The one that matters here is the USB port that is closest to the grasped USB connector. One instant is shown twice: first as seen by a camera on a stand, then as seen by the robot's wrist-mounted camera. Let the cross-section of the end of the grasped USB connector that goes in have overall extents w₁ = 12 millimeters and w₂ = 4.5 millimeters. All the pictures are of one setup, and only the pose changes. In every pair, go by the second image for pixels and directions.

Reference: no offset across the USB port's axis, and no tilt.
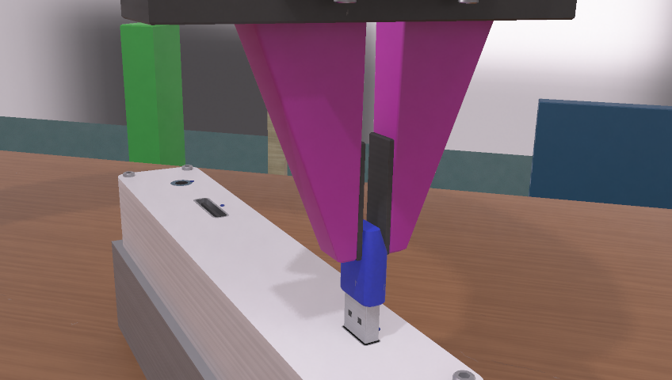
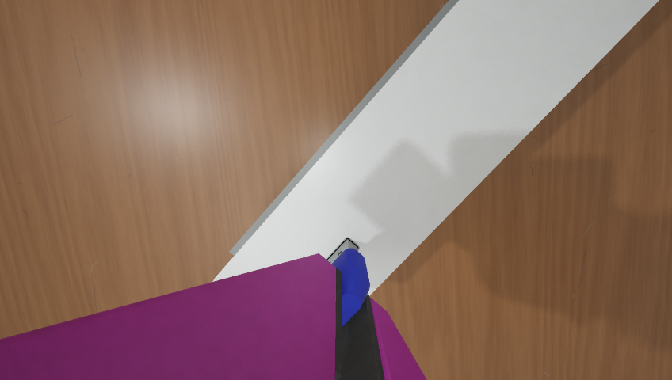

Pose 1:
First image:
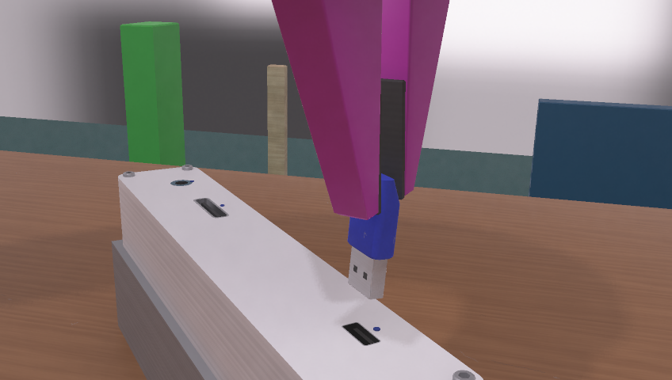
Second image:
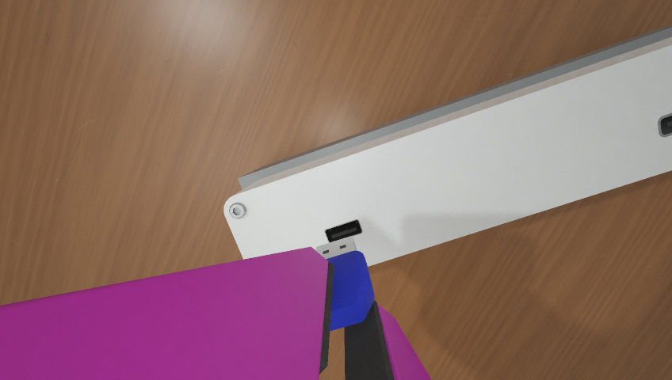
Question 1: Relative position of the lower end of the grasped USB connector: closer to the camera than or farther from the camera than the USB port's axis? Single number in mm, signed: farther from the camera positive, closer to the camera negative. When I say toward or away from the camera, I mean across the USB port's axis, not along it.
0.1

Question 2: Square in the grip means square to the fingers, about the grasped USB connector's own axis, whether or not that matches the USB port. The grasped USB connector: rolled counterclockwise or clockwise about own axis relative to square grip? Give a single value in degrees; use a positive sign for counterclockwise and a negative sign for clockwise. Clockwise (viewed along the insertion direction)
-30

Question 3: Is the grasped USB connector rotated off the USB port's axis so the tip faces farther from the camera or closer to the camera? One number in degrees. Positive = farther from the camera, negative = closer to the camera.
-5

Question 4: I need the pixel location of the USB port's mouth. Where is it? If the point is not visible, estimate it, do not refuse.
(343, 231)
